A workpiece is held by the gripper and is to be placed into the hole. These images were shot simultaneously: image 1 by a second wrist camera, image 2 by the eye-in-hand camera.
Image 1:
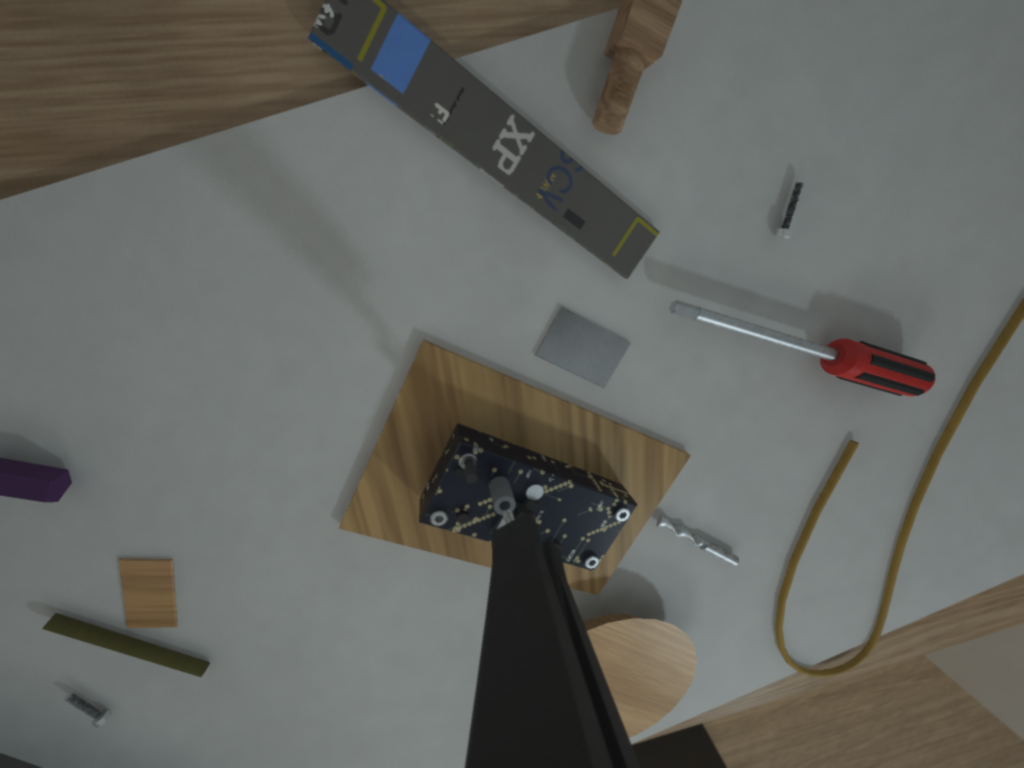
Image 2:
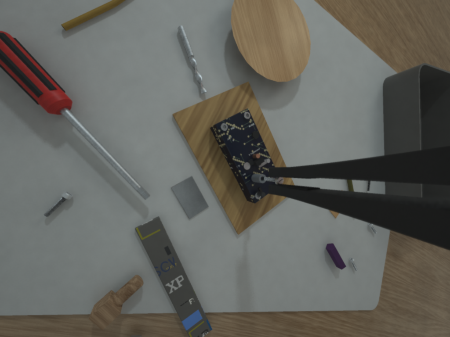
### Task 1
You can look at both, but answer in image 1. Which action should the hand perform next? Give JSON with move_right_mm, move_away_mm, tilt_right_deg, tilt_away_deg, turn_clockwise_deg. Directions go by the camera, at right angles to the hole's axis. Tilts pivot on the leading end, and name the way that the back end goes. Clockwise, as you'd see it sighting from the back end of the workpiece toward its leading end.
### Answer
{"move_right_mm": -0.2, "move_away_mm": 0.0, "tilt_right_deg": 0, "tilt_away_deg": 0, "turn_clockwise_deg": 0}
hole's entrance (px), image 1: [504, 505]
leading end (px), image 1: [507, 513]
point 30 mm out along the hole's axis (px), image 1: [523, 573]
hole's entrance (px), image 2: [262, 178]
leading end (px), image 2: [265, 178]
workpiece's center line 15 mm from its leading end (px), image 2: [277, 180]
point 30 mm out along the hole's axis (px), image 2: [287, 180]
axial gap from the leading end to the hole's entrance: 4.2 mm
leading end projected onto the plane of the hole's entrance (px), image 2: [262, 178]
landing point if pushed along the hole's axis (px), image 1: [505, 505]
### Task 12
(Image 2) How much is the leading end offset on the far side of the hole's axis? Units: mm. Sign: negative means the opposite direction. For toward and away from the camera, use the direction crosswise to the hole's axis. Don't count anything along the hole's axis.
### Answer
-0.2
